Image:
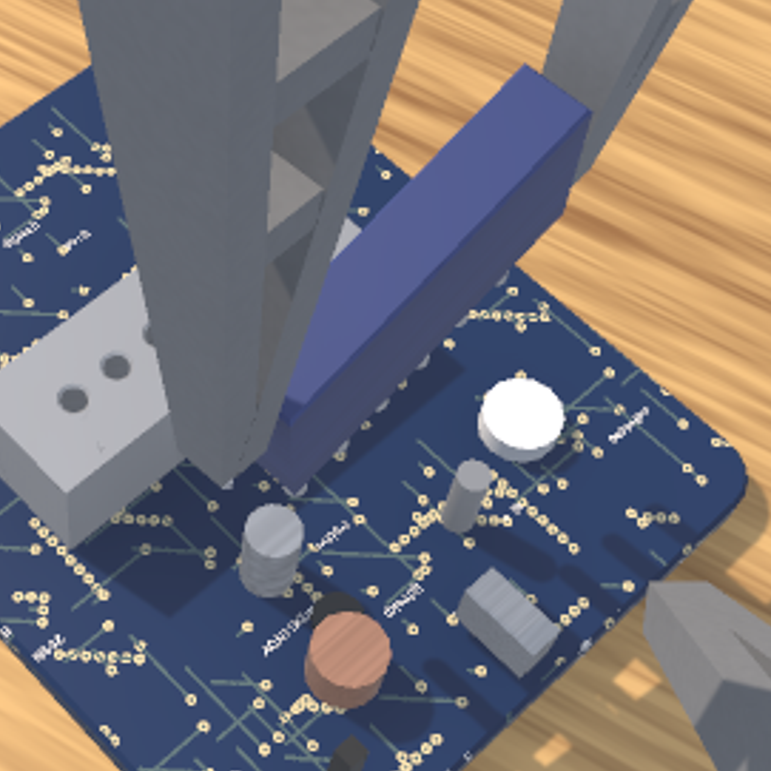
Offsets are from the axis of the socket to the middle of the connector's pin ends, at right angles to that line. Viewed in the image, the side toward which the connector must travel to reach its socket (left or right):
Left
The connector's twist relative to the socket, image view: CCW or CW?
CCW
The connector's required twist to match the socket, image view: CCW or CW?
CW
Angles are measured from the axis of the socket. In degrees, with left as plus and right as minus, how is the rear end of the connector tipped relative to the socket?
+5°
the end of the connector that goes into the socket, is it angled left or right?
right
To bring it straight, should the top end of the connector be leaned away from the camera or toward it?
Lean it 10 degrees away from the camera.
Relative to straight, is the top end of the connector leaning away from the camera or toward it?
It leans 10 degrees toward the camera.
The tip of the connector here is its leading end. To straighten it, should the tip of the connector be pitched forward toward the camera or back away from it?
The tip should be pitched forward toward the camera.
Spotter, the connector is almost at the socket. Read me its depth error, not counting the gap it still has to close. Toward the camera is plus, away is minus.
+8 mm
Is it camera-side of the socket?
Yes.
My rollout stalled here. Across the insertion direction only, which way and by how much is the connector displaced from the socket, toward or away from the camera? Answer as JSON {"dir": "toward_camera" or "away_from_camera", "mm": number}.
{"dir": "toward_camera", "mm": 8}
